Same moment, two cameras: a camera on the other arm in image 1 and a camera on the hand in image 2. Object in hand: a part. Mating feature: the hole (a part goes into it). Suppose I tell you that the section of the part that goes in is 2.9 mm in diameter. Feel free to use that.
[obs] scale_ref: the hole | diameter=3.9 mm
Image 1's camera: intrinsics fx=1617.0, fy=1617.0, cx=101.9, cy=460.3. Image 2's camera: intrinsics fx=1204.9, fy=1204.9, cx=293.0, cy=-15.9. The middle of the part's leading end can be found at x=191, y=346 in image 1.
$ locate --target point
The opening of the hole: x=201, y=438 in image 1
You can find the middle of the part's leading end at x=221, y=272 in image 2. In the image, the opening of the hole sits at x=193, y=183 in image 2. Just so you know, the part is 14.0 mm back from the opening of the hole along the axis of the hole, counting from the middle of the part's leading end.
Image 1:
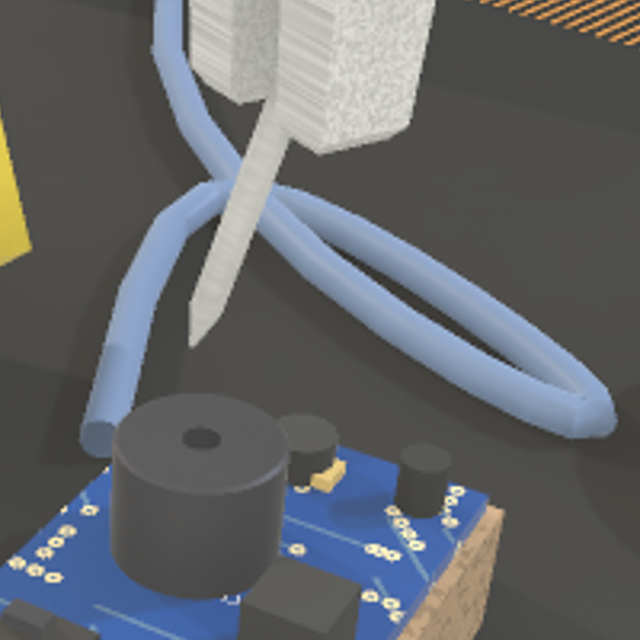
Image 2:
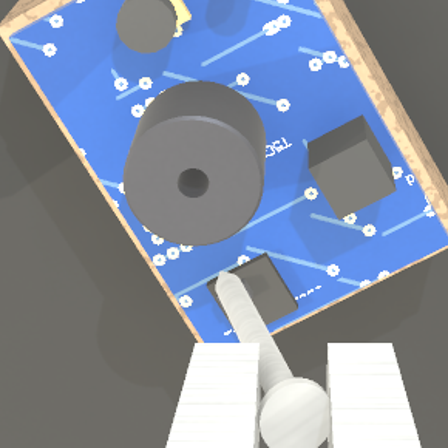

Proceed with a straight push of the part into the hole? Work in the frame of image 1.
No. Swing the part's back end 14 degrees left and 7 degrees to the far side, pivoting on its tip. Move the part 1 mm right and 6 mm to the far side. Then slide it straight in.
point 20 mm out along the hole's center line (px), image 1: x=212, y=256
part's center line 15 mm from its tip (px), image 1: x=243, y=210
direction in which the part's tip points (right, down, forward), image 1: [-0.25, 0.71, 0.66]
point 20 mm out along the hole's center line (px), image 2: x=178, y=261
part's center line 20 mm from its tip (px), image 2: x=258, y=344
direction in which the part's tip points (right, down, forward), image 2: [-0.23, -0.11, 0.97]
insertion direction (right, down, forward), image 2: [0.00, -0.25, 0.97]
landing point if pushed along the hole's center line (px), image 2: x=228, y=217
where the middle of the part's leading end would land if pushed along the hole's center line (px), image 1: x=184, y=473
